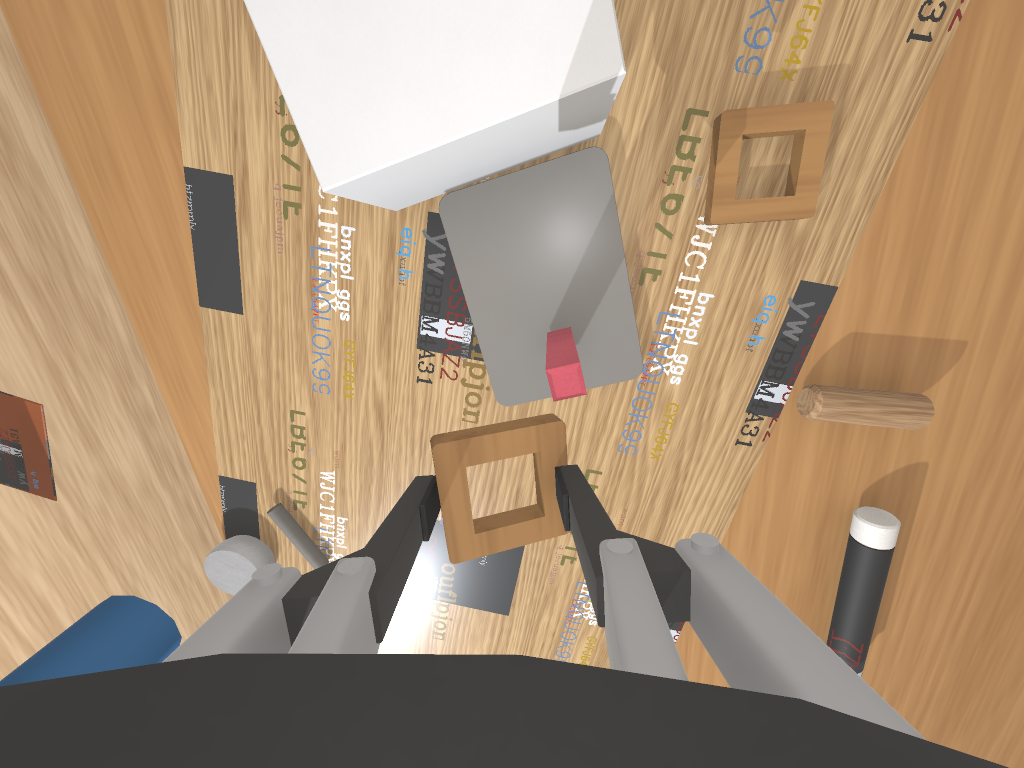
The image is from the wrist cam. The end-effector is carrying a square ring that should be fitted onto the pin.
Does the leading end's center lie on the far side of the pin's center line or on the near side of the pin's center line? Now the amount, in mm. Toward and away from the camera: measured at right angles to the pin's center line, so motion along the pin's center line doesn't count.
far side, 30.1 mm

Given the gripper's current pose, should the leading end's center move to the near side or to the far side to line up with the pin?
near side
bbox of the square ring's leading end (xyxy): [429, 411, 562, 549]
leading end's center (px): [501, 481]

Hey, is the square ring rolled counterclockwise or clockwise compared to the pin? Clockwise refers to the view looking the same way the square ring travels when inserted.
clockwise

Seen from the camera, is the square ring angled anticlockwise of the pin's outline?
No

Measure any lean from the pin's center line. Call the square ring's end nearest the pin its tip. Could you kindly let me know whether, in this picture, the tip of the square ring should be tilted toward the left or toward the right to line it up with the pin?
The tip should be tilted toward the right.

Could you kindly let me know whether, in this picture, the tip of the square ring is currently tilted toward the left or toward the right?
The tip is tilted toward the left.

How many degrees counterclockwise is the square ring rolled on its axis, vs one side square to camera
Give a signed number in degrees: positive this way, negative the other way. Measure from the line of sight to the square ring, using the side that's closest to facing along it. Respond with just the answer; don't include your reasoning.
-19
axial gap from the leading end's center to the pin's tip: 10.4 mm
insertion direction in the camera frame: [0.09, -0.34, 0.94]
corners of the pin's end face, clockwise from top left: [551, 374], [576, 369], [581, 392], [557, 398]
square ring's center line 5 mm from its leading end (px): [505, 489]

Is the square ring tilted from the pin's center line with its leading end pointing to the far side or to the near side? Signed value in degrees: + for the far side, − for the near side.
6

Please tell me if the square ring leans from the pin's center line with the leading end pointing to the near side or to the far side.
far side
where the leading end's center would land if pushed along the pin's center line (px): [505, 463]
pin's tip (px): [566, 383]
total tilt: 22 deg
